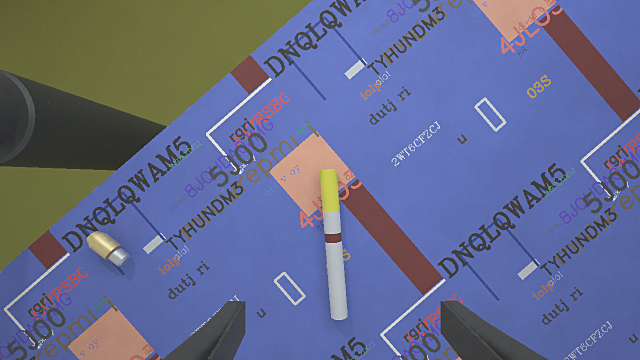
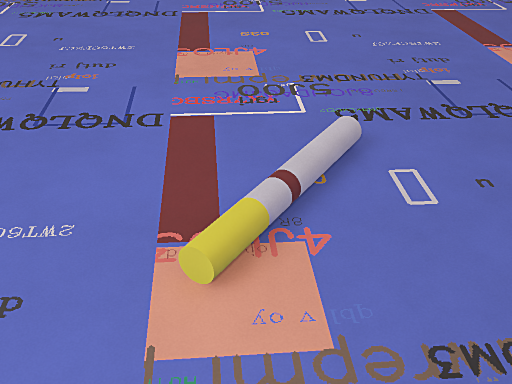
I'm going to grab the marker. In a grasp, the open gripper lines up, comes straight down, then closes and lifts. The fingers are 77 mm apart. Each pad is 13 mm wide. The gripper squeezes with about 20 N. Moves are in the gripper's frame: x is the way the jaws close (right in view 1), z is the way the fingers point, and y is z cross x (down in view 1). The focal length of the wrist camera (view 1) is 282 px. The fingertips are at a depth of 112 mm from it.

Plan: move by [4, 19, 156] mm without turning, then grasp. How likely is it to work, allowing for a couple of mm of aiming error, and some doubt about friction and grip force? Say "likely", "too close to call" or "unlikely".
too close to call
